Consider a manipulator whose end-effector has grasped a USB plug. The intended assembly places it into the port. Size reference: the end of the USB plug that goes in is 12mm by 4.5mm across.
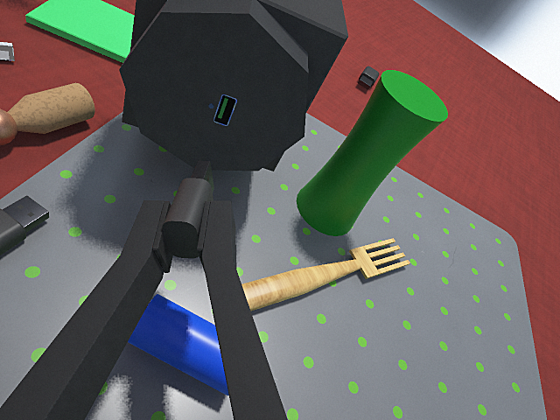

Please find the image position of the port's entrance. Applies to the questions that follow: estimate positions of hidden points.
(224, 110)

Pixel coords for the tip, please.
(206, 174)

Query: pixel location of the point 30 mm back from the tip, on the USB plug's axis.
(184, 234)

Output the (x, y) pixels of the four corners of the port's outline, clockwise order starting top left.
(223, 94), (236, 99), (226, 125), (214, 120)

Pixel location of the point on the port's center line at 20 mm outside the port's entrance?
(217, 143)

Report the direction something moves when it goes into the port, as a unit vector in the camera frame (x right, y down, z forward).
[0.03, -0.75, 0.66]

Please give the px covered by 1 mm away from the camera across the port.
2.2

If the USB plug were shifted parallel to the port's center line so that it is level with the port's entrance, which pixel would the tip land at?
(217, 127)

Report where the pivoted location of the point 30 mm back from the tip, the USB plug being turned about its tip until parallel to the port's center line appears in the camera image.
(190, 243)

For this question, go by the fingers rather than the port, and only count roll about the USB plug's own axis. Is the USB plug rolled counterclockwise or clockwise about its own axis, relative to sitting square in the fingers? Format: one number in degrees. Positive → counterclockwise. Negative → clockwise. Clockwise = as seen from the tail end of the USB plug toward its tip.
-0.3

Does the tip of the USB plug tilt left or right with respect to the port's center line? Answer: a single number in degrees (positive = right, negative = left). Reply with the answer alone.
4.2

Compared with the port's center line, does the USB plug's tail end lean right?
No

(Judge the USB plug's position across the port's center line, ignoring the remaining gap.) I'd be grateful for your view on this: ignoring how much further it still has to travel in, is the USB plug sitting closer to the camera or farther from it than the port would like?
farther

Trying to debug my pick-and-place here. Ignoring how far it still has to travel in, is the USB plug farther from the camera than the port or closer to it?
Farther

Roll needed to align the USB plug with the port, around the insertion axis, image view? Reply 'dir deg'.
cw 22.7

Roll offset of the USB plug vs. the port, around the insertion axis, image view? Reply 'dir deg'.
ccw 22.7

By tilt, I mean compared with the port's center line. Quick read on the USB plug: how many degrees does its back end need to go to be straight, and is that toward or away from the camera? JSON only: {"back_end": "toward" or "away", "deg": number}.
{"back_end": "away", "deg": 6.1}

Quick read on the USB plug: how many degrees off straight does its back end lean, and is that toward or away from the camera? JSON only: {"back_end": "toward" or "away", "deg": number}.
{"back_end": "toward", "deg": 6.1}

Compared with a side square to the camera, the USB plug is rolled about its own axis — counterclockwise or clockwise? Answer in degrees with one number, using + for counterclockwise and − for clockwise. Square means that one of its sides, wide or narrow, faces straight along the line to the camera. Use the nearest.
22.7
